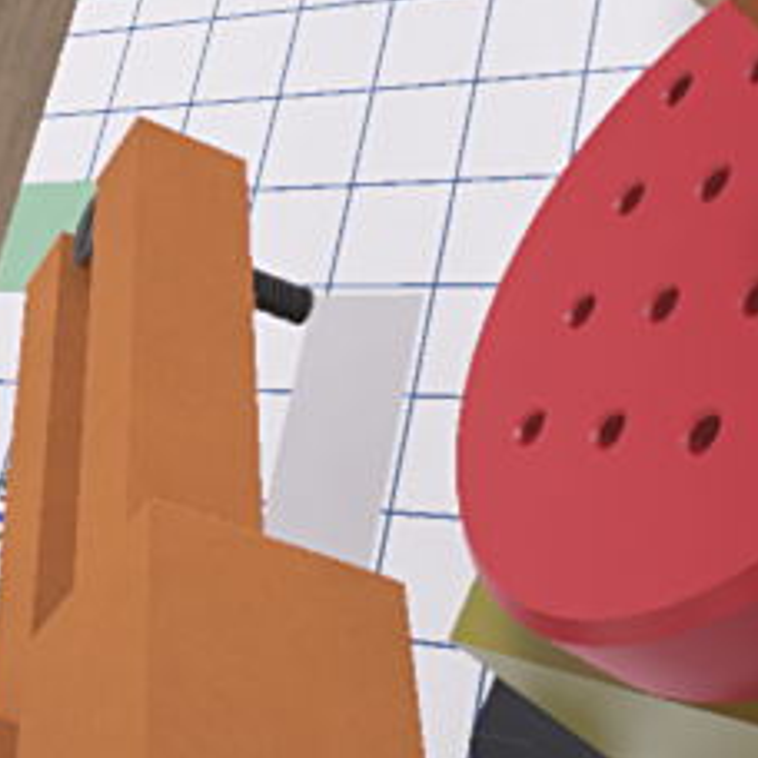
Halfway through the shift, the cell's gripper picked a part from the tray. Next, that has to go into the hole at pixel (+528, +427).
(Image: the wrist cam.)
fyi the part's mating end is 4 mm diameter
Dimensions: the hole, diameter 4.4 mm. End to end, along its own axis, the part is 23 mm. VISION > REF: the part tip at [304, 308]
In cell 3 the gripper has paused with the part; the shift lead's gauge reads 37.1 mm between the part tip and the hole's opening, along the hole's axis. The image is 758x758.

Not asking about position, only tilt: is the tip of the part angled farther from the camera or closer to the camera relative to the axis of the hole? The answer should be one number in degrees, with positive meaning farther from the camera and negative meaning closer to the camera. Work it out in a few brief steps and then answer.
If it were straight, the part would be seen about 70° from end-on
It's seen about 66° from end-on
Its tail end leans 70 - 66 = 4° closer to the camera, so its tip points farther from the camera
Answer: 4
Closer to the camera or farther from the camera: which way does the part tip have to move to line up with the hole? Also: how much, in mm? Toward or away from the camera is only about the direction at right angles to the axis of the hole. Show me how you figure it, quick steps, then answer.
Tip at [304, 308], hole at [528, 427]
Gap along the axis ≈ 37.1 mm
Pushed straight in, it lands at [598, 481]
Its miss has a component of 87.2 px closer to the camera
Scale that way ≈ 4.8 px/mm
Offset = 87.2 / 4.8 = 18.2 mm
Answer: Farther, 18.2 mm
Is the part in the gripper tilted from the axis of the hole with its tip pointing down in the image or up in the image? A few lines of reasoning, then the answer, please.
Tip at [304, 308]
20 mm back along its center line: [120, 236]
If it were straight, that would be at [131, 206]
The difference has a component of 31.9 px down in the image
At about 10.71 px/mm, that's 31.9 / 10.71 = 3.0 mm
Its tail end leans asin(3.0 / 20) = 9° that way, so its tip points up in the image
Answer: Up
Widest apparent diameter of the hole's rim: 39 px
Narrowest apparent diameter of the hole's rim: 19 px
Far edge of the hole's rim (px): [520, 422]
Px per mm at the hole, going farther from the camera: 4.4
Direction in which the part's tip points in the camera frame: [0.89, 0.34, 0.31]
